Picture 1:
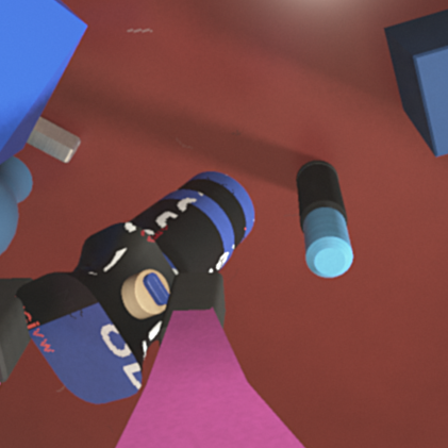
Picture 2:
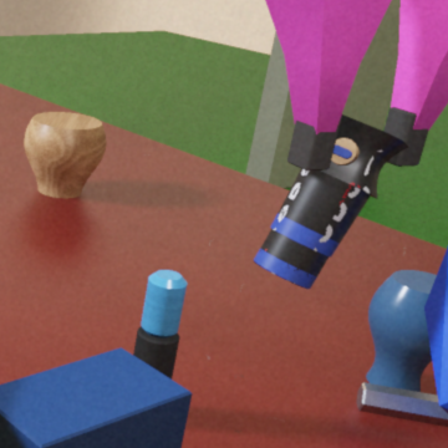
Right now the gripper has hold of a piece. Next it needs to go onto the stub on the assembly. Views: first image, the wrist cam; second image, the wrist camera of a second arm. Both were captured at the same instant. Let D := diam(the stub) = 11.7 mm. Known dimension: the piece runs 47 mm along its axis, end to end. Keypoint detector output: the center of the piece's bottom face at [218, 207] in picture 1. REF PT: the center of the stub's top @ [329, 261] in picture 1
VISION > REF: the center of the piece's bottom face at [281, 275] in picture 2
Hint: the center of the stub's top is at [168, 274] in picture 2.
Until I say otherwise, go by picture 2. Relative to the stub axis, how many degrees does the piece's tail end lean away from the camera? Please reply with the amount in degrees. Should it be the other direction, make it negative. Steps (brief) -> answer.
If it were straight, the piece would be seen about 69° from end-on
It's seen about 85° from end-on
Its tail end leans 85 - 69 = 16° away from the camera, so its leading end points towards the camera
Answer: +16
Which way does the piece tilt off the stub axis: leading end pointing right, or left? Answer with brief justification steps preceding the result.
Leading end at [281, 275]
30 mm back along its center line: [334, 182]
If it were straight, that would be at [304, 177]
The difference has a component of 33.3 px right
At about 3.8 px/mm, that's 33.3 / 3.8 = 8.8 mm
Its tail end leans asin(8.8 / 30) = 17° that way, so its leading end points left
Answer: left
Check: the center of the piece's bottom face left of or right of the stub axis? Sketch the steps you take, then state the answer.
Leading end at [281, 275], stub at [168, 274]
Gap along the axis ≈ 6.2 mm
Pushed straight on, it lands at [276, 294]
Its miss has a component of 109.4 px right
Scale that way ≈ 3.46 px/mm
Offset = 109.4 / 3.46 = 31.6 mm
Answer: right
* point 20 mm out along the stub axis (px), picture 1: [337, 311]
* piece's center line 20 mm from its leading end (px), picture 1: [170, 252]
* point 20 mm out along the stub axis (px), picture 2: [179, 213]
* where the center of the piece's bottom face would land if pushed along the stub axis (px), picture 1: [221, 195]
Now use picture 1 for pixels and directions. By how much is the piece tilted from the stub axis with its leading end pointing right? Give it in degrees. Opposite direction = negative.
+23
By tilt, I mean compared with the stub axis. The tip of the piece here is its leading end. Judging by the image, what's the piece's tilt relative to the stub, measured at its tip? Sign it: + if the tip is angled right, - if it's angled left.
23°
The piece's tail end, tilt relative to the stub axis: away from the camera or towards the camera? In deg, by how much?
2° away
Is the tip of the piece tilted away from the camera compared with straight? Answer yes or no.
no
